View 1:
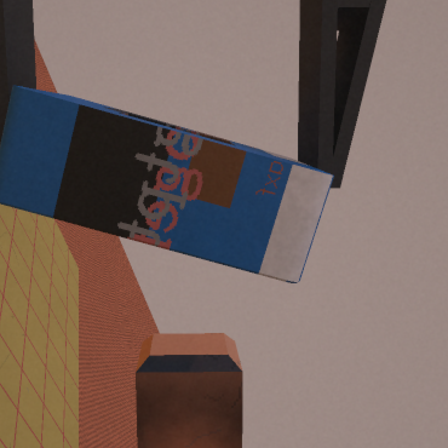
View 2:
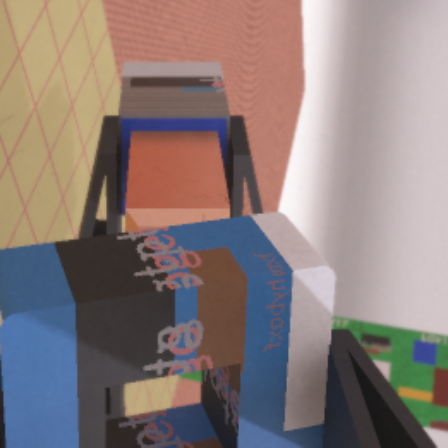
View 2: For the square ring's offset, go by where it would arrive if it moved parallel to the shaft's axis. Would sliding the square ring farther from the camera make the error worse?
Yes

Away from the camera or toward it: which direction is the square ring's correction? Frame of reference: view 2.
Toward the camera.

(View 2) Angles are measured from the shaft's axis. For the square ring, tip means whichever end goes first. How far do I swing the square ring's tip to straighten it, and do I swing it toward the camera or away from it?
3°, away from the camera

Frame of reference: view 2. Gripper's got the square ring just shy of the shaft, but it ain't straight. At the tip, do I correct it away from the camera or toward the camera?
Away

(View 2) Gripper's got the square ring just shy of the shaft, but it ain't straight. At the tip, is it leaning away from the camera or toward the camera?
Toward

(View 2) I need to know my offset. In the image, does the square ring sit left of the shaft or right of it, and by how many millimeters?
Left of it, 5.0 mm

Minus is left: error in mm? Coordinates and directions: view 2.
-5.0 mm

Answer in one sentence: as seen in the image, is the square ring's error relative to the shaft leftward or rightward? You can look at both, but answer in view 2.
Its error is leftward.

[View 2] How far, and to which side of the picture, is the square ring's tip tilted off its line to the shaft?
16° to the left

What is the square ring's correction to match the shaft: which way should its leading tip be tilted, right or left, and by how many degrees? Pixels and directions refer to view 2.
Right, 16 degrees

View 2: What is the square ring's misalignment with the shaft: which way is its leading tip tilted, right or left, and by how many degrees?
Left, 16 degrees
